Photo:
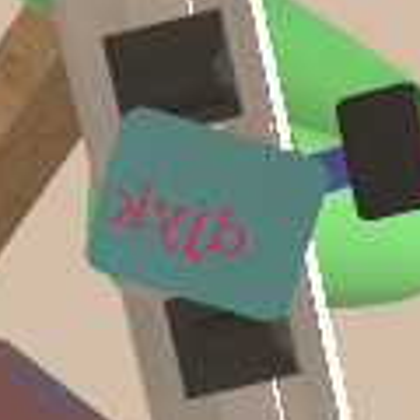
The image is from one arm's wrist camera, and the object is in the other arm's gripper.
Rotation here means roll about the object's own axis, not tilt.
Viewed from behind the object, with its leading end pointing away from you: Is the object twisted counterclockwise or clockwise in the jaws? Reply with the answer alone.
counterclockwise
